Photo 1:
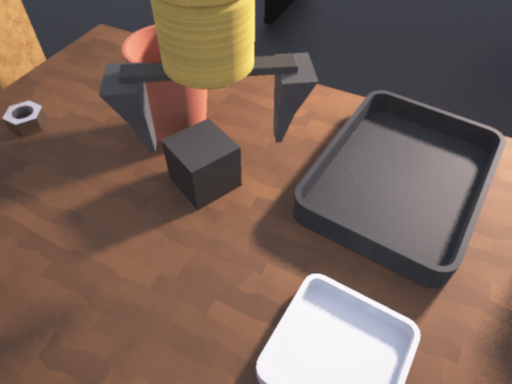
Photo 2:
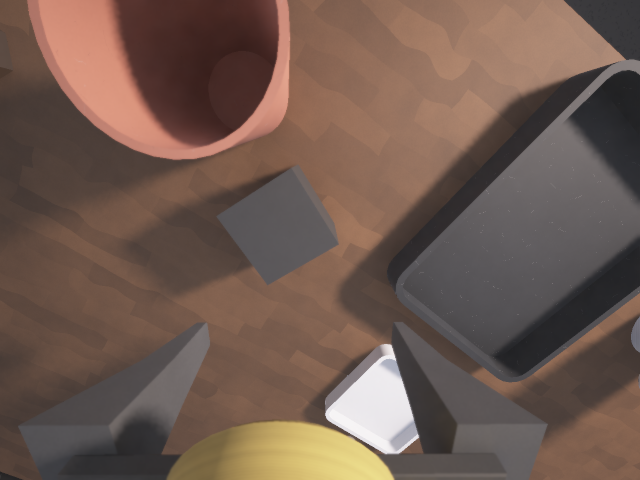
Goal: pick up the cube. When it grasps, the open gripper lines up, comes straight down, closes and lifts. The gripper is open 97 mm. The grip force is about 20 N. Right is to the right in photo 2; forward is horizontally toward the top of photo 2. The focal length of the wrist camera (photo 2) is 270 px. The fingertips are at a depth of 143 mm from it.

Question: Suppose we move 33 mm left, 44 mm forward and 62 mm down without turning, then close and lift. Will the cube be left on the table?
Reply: Yes
